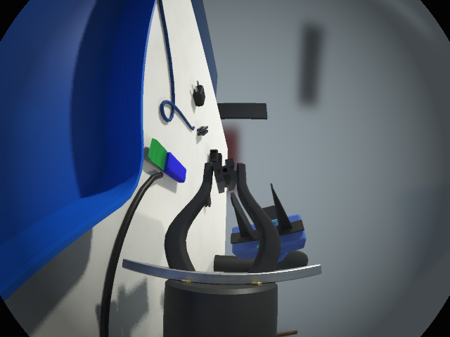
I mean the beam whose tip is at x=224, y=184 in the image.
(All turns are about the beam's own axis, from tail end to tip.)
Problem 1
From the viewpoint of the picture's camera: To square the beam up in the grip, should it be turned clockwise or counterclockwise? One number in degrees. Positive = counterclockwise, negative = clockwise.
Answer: -16
